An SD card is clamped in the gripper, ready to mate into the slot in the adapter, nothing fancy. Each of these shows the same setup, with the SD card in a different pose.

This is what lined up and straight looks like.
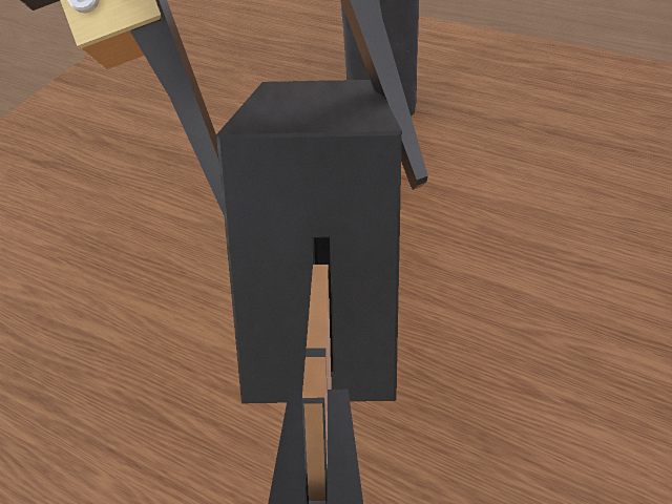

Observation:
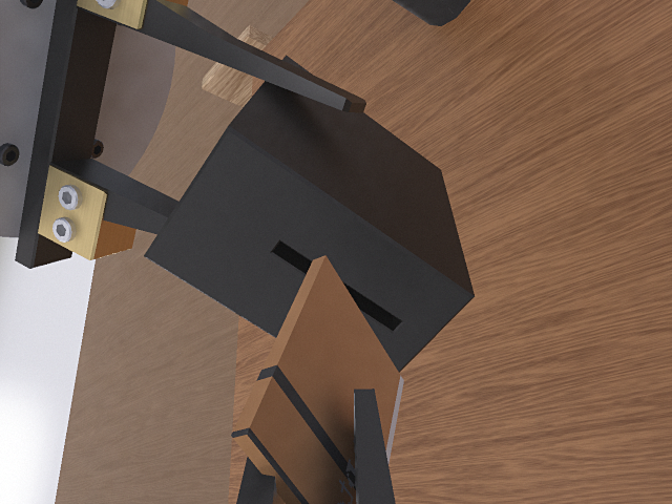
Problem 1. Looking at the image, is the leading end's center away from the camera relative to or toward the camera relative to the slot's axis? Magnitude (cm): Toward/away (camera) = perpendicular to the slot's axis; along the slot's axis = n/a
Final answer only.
Toward, 0.1 cm
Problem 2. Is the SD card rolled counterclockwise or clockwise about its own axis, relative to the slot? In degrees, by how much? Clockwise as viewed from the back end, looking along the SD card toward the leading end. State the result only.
Clockwise, 25 deg
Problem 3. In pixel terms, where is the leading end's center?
(360, 322)
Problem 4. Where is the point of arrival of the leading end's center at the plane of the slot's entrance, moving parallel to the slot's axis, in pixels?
(362, 283)
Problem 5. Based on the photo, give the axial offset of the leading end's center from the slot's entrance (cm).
1.1 cm

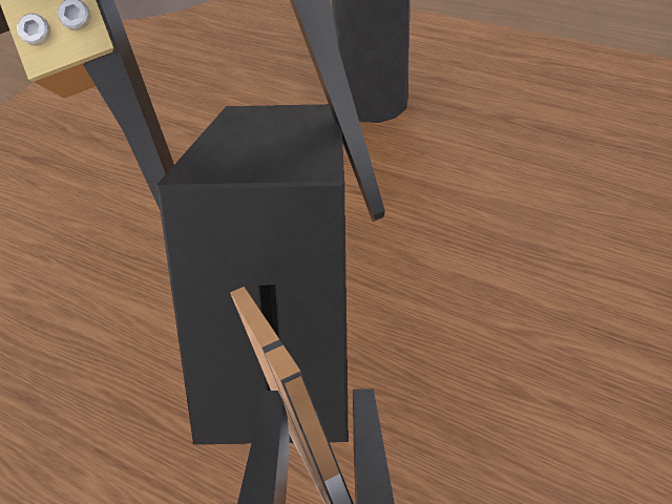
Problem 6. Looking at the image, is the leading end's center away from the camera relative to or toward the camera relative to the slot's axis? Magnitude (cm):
Toward, 0.3 cm
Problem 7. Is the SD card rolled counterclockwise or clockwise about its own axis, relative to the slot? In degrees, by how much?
Counterclockwise, 16 deg
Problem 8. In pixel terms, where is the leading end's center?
(266, 360)
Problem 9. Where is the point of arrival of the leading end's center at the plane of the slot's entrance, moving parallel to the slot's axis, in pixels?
(270, 335)
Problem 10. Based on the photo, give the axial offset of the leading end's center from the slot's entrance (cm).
0.7 cm

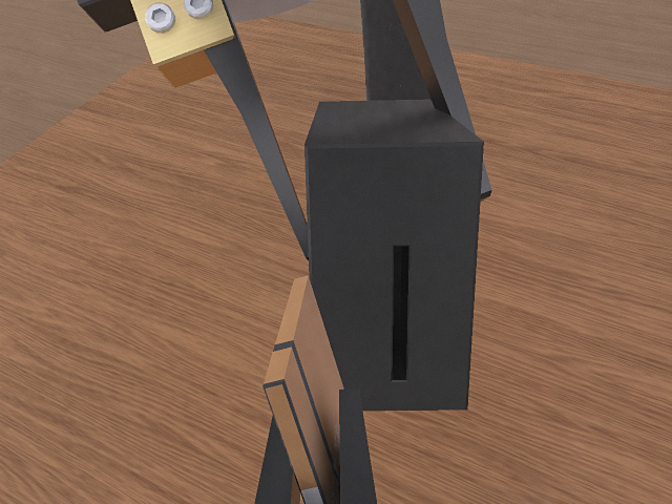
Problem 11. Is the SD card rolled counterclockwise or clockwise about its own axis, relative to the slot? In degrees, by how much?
Counterclockwise, 15 deg
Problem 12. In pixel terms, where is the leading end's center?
(324, 350)
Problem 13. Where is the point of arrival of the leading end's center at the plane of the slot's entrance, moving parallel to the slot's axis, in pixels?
(326, 318)
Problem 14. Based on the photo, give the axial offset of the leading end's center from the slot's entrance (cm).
1.1 cm

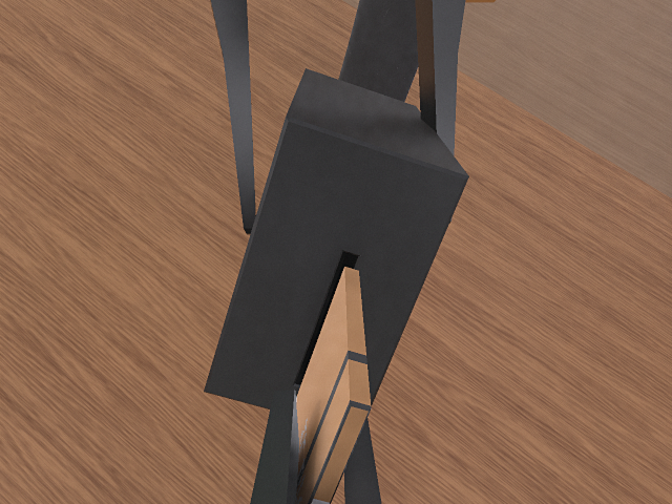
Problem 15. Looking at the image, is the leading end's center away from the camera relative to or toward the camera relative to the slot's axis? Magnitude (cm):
0.0 cm
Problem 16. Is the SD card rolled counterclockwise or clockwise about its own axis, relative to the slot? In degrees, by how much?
0 deg
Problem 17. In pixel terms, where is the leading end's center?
(325, 338)
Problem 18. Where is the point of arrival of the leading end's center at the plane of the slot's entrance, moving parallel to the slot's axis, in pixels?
(325, 323)
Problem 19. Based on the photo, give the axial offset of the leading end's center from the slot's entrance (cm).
0.4 cm

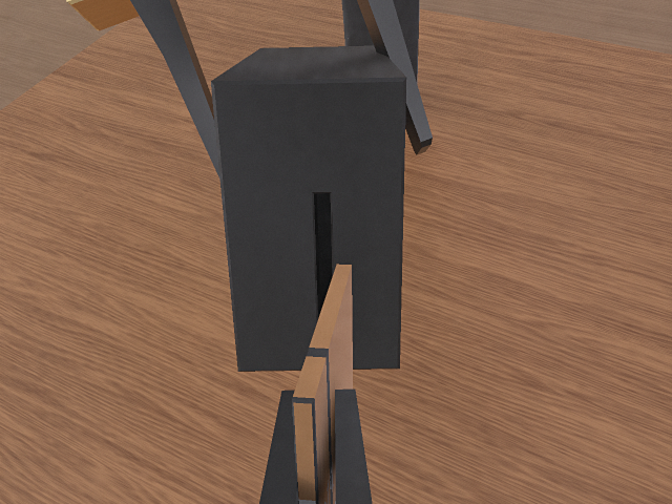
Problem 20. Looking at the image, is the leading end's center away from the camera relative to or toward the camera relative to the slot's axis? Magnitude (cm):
Away, 0.8 cm
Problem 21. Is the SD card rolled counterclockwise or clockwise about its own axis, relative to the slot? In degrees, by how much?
0 deg
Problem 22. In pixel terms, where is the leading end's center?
(345, 338)
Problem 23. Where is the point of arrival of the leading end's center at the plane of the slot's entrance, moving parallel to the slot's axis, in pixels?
(344, 313)
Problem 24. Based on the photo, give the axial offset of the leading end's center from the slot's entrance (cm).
0.8 cm

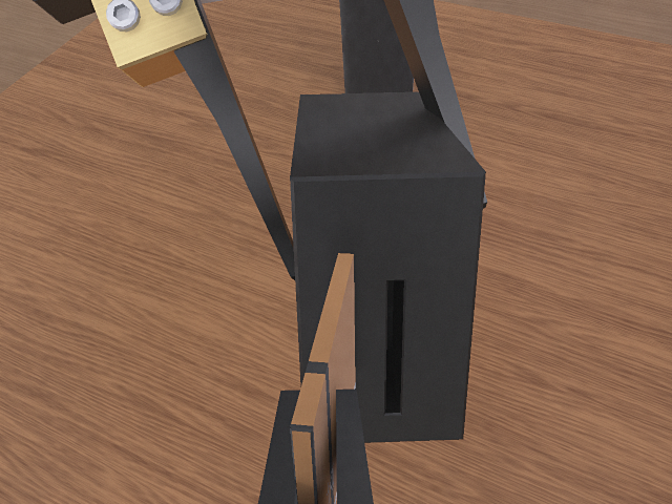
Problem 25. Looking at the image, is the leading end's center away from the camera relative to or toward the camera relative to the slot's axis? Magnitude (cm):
Toward, 0.8 cm
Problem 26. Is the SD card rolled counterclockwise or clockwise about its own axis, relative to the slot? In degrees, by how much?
0 deg
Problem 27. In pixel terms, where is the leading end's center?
(347, 323)
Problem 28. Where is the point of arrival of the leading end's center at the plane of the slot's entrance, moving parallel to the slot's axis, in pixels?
(346, 312)
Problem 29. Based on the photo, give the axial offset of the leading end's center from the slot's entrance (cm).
0.3 cm

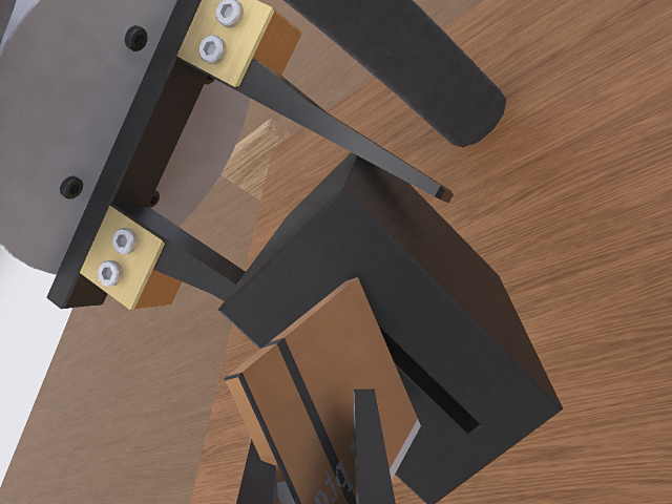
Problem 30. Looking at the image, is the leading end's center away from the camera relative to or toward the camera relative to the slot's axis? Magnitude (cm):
Toward, 0.5 cm
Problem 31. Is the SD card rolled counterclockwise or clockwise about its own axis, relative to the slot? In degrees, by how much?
Clockwise, 20 deg
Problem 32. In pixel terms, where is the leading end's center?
(383, 353)
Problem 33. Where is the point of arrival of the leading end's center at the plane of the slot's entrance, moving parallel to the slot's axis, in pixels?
(384, 347)
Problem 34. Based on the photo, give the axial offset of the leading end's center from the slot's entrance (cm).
0.2 cm
